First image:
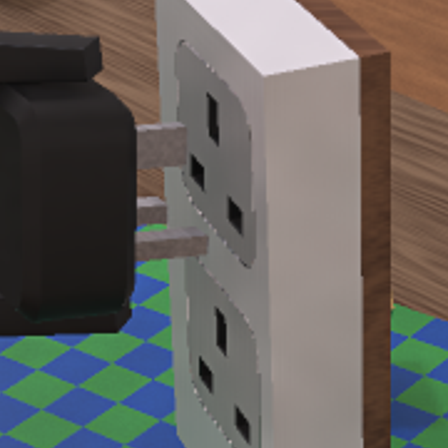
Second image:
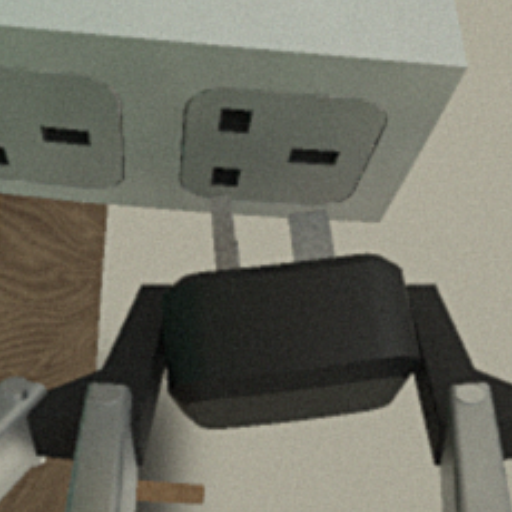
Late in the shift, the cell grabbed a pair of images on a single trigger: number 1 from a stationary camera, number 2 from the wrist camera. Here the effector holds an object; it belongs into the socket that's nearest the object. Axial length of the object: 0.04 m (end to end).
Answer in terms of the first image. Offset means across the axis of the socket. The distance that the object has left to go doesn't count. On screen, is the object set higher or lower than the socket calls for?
lower

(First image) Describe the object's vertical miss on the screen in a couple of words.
Too far down

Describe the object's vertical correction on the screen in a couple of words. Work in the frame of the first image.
Move it up

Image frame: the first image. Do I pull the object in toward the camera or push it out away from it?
Push it out away from the camera, 8 mm.

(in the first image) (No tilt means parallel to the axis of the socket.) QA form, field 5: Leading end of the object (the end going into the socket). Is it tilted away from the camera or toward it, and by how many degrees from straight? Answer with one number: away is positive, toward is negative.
3.8°

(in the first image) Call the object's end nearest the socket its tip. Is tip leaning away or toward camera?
away

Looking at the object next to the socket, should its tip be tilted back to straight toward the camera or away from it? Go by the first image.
Its tip should be tilted back toward the camera.

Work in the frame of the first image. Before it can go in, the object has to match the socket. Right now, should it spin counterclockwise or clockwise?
clockwise

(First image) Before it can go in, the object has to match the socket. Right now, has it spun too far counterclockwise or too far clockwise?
counterclockwise

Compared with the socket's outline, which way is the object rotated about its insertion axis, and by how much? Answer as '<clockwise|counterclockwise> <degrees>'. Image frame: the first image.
counterclockwise 8.7

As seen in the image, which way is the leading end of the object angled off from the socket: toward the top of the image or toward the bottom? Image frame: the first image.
bottom

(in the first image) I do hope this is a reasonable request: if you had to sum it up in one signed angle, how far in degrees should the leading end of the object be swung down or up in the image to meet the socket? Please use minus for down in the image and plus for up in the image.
+5.8°
